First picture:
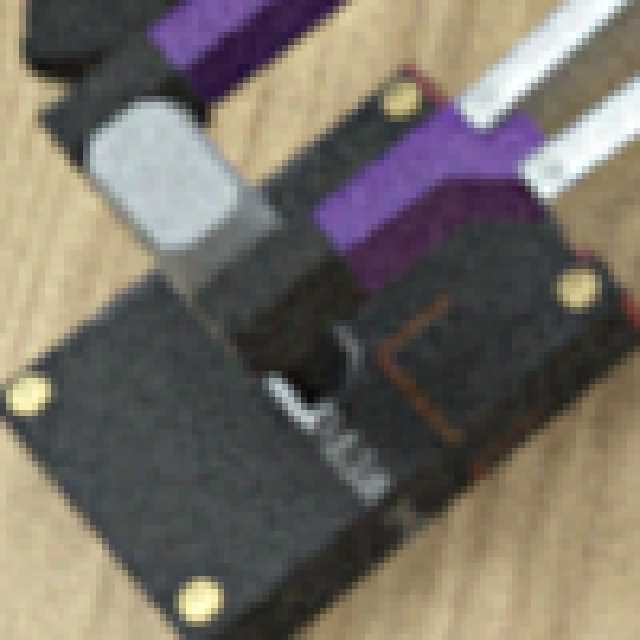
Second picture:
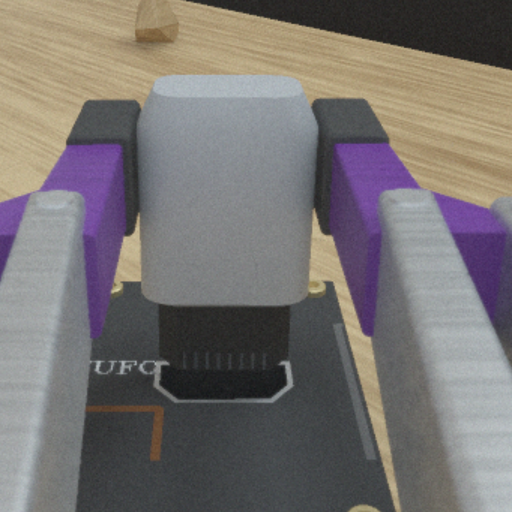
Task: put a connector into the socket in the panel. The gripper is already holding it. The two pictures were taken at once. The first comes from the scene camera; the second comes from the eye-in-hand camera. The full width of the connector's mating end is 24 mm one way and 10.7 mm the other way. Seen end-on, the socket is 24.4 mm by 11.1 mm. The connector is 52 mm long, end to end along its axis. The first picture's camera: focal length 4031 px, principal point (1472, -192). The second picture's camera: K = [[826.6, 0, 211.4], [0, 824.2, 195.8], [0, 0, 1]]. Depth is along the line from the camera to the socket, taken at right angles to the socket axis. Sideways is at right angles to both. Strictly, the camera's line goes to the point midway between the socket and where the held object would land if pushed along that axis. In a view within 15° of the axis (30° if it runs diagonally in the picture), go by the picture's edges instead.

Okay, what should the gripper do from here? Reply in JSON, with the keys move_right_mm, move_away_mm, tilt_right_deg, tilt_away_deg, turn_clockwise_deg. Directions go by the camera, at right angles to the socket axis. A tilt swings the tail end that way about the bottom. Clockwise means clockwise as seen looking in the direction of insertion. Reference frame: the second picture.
{"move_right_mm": 0.0, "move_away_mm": 0.0, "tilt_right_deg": -1, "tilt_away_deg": 0, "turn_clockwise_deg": 0}
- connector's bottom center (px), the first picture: (279, 324)
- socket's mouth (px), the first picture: (292, 340)
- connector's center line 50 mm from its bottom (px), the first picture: (167, 180)
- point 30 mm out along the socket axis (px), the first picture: (229, 259)
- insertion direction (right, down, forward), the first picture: [0.06, 0.51, 0.86]
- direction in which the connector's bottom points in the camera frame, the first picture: [0.06, 0.52, 0.85]
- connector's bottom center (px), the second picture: (223, 354)
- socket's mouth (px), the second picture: (223, 381)
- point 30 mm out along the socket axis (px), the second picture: (223, 240)
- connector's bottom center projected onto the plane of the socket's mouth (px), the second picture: (223, 381)
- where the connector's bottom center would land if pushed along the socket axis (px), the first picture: (292, 340)
